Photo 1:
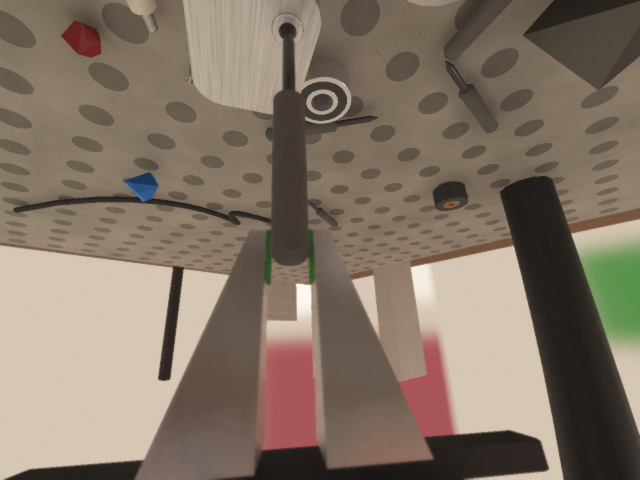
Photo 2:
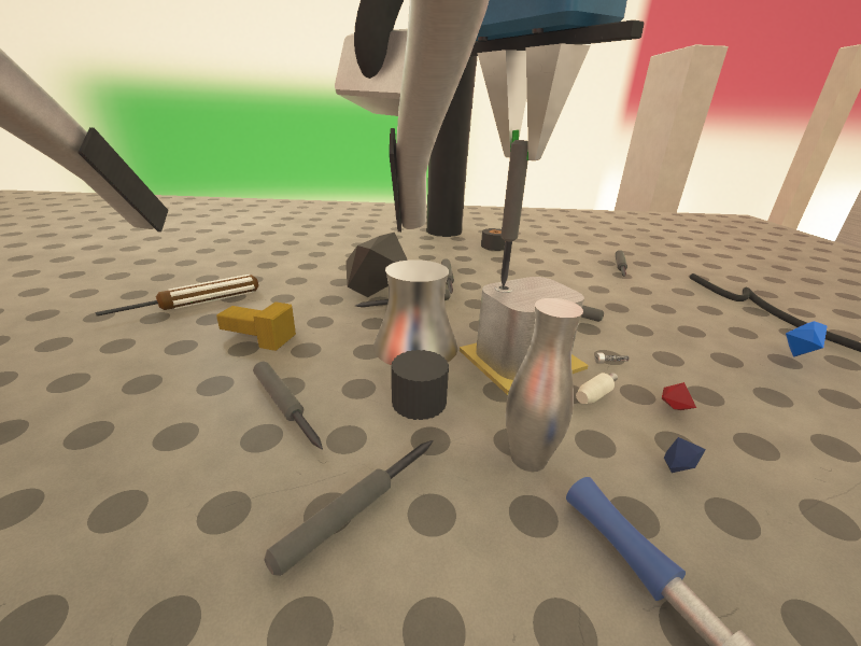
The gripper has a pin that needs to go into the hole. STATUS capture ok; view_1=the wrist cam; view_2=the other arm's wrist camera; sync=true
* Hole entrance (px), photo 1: x=287, y=31
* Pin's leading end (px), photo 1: x=288, y=30
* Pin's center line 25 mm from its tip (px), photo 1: x=288, y=82
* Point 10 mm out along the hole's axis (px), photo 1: x=287, y=51
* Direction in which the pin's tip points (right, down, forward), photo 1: [-0.04, -0.94, 0.33]
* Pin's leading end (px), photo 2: x=502, y=287
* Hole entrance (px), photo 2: x=503, y=287
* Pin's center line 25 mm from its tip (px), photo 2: x=507, y=250
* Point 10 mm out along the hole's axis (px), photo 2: x=505, y=273
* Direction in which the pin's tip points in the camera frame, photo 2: [-0.03, 0.89, 0.46]
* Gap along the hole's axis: 0.2 mm
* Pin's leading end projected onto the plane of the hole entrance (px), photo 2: x=502, y=287
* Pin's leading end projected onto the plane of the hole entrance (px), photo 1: x=288, y=30
